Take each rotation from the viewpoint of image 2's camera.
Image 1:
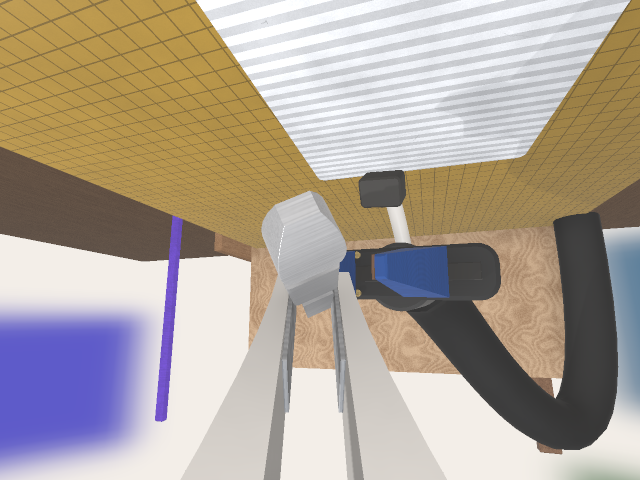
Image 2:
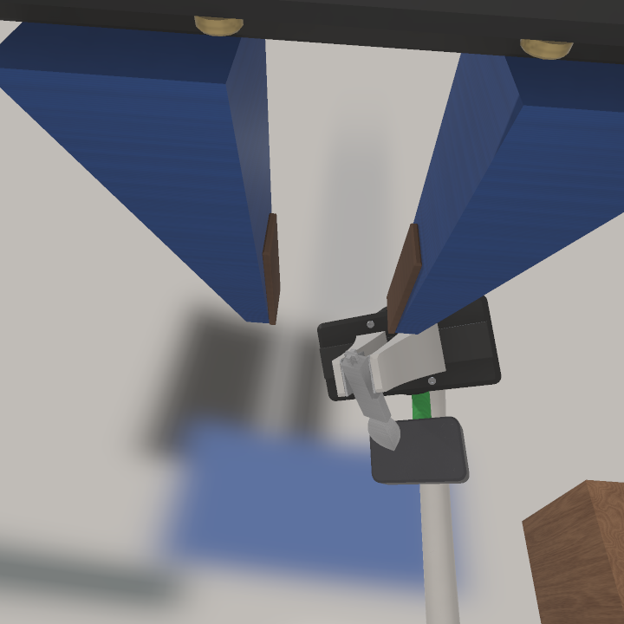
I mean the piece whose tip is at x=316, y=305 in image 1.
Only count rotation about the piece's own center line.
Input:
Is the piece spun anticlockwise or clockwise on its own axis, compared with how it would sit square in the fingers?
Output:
clockwise
